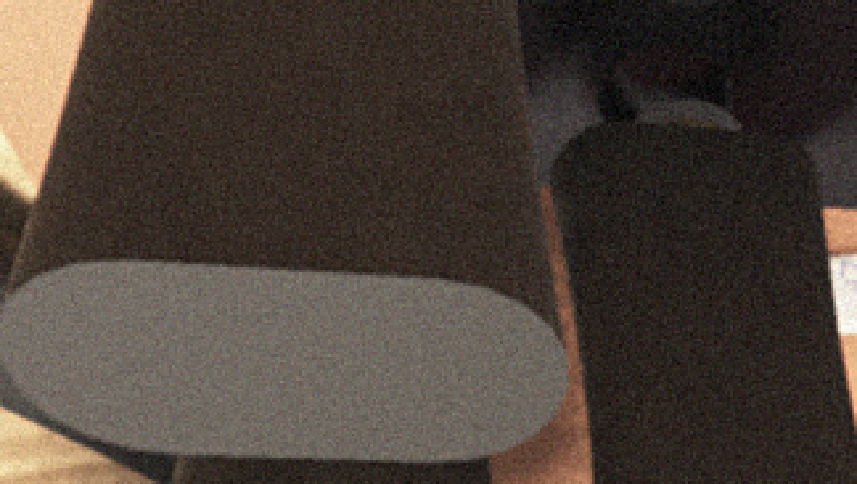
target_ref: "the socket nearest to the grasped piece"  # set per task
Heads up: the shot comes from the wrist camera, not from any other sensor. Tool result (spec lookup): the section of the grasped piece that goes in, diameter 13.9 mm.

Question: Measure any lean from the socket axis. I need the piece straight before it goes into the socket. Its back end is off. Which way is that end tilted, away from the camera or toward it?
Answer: Toward the camera.
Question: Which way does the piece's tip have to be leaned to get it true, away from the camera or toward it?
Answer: Toward
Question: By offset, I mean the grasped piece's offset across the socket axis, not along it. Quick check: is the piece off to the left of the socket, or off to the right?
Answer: It's off to the right.
